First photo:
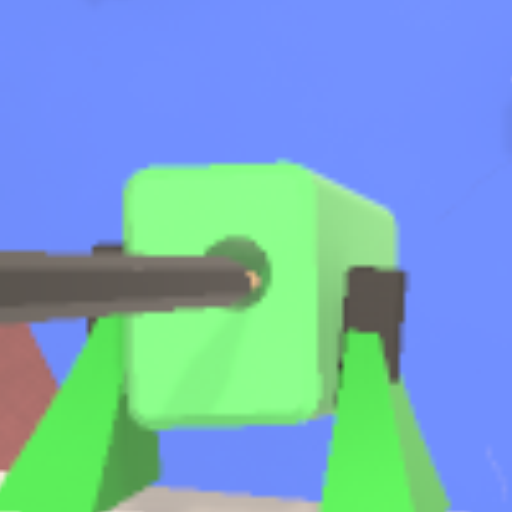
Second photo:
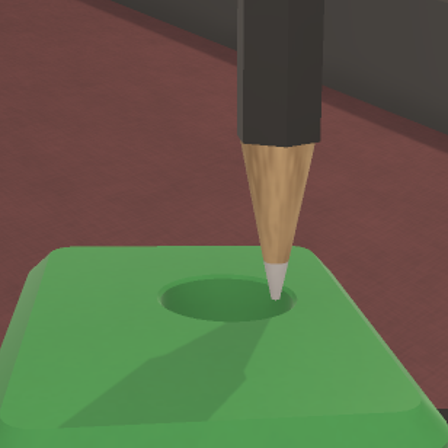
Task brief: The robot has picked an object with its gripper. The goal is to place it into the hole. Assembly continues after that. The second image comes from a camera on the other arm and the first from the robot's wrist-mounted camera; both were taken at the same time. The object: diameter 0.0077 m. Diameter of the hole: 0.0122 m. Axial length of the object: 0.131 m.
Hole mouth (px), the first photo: (233, 273)
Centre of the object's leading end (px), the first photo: (259, 280)
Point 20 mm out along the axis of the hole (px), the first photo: (194, 268)
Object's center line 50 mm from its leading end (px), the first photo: (136, 284)
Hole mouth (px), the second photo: (227, 296)
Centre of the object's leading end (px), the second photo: (275, 298)
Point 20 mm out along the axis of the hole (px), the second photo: (236, 77)
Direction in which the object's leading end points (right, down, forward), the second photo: [-0.02, 0.97, 0.24]
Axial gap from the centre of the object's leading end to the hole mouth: 0.2 mm
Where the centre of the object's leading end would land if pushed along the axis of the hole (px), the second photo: (275, 300)
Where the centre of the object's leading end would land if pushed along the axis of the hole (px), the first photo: (259, 280)
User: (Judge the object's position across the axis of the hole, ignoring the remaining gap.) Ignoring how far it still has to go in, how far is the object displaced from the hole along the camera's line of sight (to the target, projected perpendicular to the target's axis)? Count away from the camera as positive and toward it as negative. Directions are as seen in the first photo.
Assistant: -4.4 mm
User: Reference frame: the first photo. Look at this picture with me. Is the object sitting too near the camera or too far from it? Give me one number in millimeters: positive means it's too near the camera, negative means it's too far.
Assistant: +4.4 mm
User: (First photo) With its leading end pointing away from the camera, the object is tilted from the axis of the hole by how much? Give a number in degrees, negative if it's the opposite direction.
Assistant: -1.9
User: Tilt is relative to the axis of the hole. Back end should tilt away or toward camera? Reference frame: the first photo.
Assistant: toward
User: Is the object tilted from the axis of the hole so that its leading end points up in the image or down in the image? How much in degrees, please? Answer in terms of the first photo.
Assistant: Up, 3.0 degrees
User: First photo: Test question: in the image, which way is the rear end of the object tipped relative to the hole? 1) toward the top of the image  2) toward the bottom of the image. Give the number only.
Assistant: 2
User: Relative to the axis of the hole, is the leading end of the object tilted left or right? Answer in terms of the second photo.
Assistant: Right
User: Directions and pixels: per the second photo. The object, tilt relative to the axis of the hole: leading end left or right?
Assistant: Right
